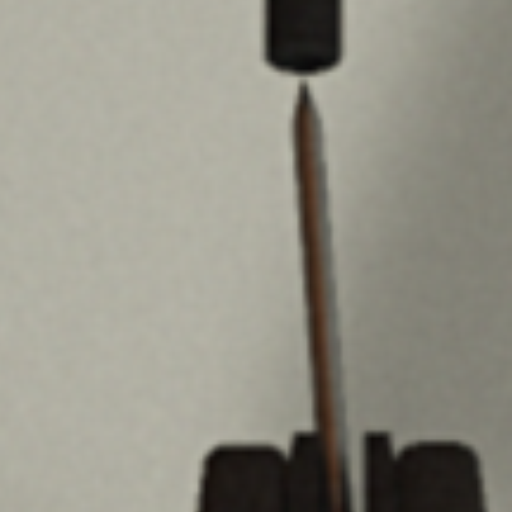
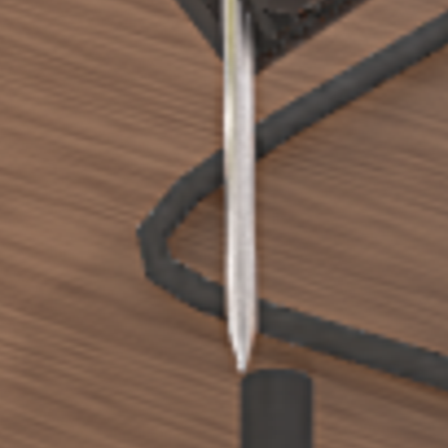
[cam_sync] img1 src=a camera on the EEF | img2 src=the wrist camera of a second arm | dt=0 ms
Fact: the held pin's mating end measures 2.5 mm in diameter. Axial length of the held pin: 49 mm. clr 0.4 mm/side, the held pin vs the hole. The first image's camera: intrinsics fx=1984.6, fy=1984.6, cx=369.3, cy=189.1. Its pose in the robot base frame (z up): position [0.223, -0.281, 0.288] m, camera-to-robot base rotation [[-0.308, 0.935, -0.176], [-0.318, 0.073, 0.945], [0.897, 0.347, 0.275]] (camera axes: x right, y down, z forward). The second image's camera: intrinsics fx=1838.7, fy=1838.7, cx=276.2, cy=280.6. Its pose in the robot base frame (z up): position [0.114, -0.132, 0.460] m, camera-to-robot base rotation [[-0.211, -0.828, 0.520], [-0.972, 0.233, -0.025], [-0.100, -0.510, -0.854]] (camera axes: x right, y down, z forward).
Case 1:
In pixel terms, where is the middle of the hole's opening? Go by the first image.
(303, 62)
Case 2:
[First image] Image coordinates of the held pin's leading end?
(303, 78)
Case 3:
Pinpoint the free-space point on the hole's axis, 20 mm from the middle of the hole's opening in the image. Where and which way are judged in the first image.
(302, 311)
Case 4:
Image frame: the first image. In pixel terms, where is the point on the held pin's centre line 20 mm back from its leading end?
(322, 325)
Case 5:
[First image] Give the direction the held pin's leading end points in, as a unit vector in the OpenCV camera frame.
[-0.08, -0.96, 0.27]
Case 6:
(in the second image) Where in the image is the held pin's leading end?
(243, 371)
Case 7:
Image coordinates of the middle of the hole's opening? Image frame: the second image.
(276, 375)
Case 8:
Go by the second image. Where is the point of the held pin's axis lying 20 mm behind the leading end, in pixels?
(239, 144)
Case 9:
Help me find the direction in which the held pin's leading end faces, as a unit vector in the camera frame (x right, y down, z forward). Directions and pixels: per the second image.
[0.02, 0.98, -0.20]
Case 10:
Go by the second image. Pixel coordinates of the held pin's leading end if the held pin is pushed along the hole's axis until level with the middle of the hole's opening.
(243, 373)
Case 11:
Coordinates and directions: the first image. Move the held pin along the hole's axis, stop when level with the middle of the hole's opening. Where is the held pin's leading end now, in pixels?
(303, 76)
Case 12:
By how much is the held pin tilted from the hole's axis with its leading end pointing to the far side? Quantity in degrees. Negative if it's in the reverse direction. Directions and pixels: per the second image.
5
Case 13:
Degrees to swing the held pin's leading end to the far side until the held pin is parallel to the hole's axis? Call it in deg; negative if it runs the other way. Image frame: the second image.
-5
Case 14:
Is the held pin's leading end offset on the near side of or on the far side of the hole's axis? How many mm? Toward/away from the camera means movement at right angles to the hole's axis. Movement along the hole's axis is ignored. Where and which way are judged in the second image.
1 mm to the near side
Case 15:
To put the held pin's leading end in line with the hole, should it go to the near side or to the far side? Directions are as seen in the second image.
far side
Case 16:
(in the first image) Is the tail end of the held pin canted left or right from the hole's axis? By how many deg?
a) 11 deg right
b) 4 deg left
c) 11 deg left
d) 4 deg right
d
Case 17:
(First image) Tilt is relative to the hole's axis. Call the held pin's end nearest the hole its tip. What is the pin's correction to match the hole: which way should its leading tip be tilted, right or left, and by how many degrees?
Right, 4 degrees
